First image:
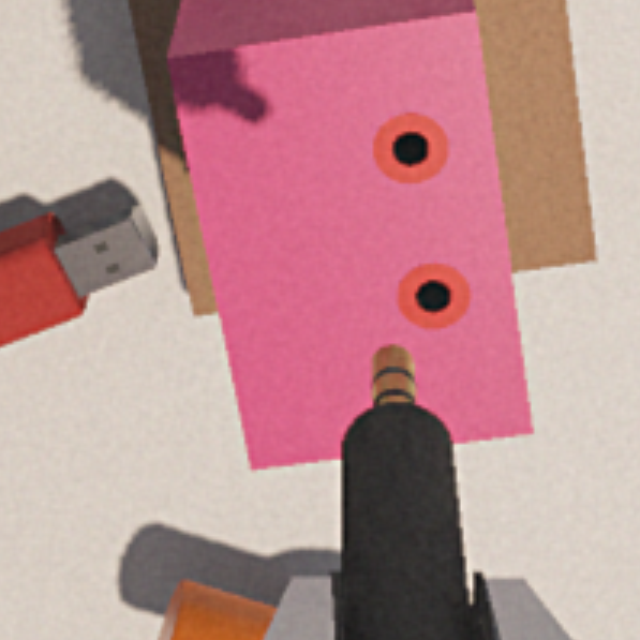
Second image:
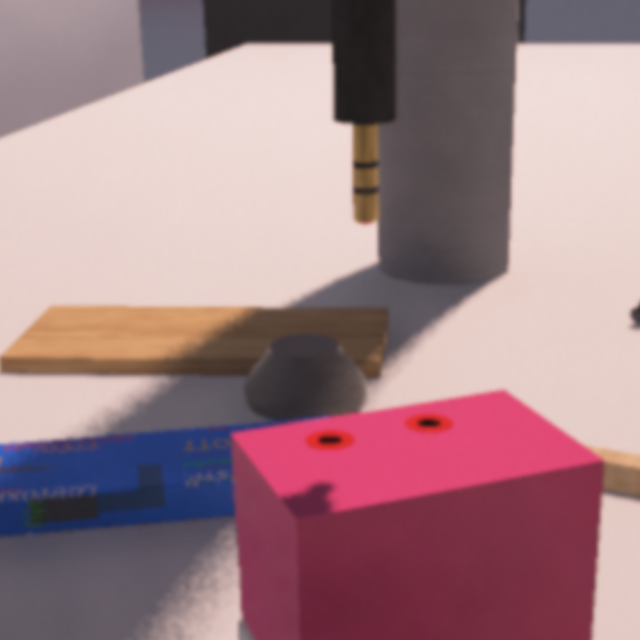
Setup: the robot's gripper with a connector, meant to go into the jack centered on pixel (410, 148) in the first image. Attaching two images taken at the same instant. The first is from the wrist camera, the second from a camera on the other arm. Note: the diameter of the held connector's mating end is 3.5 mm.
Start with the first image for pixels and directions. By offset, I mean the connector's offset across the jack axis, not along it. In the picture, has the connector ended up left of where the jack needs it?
Yes
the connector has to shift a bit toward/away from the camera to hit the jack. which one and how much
toward, 4.9 mm
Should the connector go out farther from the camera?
No
